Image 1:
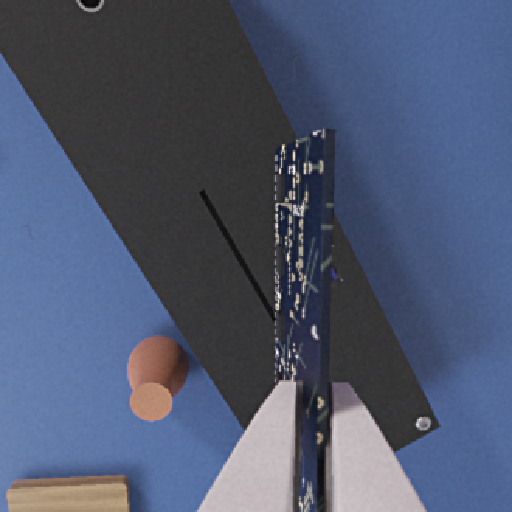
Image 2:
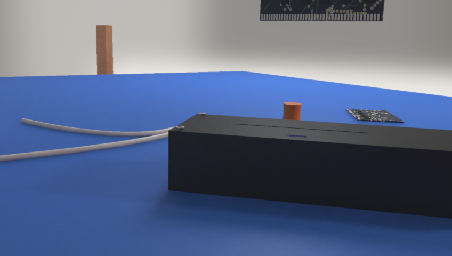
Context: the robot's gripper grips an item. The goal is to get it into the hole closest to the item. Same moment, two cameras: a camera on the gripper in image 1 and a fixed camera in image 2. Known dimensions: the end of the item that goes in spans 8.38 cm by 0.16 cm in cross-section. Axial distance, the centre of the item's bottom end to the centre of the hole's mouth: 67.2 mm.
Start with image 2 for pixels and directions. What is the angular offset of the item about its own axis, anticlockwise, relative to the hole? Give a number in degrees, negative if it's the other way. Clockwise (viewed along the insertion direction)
-29

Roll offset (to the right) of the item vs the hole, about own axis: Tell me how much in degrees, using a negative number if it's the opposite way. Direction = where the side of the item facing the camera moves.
-29

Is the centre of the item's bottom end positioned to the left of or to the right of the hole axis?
right

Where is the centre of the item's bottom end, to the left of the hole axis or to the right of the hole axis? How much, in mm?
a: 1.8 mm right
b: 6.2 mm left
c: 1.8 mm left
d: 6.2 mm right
d

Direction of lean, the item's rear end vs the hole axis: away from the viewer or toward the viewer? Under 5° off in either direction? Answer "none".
none
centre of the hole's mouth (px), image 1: (266, 304)
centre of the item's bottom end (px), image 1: (278, 338)
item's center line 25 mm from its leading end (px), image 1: (294, 368)
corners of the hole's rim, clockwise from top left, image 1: (201, 197), (206, 194), (322, 397), (318, 399)
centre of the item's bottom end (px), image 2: (315, 20)
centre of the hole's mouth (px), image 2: (298, 128)
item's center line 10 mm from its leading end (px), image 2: (316, 4)
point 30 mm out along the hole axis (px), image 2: (301, 81)
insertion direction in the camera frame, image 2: [-0.03, 0.98, 0.20]
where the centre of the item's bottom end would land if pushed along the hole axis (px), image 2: (308, 128)
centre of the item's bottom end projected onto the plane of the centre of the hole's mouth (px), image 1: (254, 289)

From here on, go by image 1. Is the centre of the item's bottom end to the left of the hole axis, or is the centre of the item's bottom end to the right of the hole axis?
left
